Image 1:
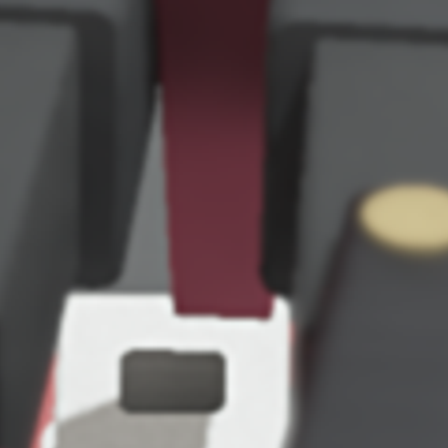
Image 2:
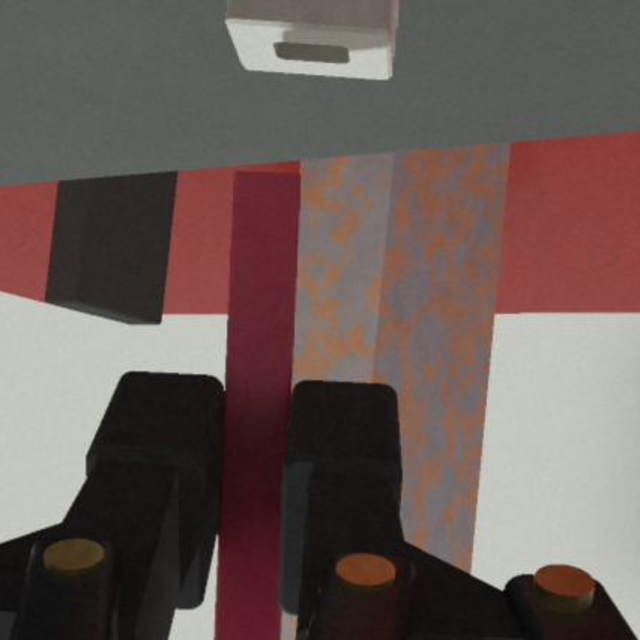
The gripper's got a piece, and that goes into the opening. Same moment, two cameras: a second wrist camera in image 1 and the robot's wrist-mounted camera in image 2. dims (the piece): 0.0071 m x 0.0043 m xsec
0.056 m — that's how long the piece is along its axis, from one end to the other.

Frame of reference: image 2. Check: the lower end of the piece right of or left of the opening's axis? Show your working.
Tip at [267, 175], opening at [311, 53]
Gap along the axis ≈ 13.5 mm
Pushed straight in, it lands at [280, 51]
Its miss has a component of 31.0 px left
Scale that way ≈ 9.39 px/mm
Offset = 31.0 / 9.39 = 3.3 mm
=> Left
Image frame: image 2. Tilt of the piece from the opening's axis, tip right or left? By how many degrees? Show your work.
Tip at [267, 175]
30 mm back along its center line: [255, 457]
If it were straight, that would be at [238, 456]
The difference has a component of 16.8 px right
At about 9.46 px/mm, that's 16.8 / 9.46 = 1.8 mm
Its tail end leans asin(1.8 / 30) = 3° that way, so its tip points left
=> 3 deg left
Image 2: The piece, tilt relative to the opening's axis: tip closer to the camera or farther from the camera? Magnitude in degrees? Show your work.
If it were straight, the piece would be seen about 75° from end-on
It's seen about 81° from end-on
Its tail end leans 81 - 75 = 6° farther from the camera, so its tip points closer to the camera
=> 6 deg closer
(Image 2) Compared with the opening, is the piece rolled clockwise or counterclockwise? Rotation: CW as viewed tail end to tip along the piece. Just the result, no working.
Clockwise
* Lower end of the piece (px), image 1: [224, 293]
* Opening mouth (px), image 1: [172, 380]
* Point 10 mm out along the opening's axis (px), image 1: [174, 317]
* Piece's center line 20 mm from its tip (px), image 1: [220, 114]
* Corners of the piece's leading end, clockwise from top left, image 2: [233, 170], [300, 173], [301, 180], [236, 177]
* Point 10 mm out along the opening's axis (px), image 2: [302, 145]
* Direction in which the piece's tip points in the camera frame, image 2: [0.05, -1.00, -0.03]
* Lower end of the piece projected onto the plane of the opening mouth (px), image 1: [218, 380]
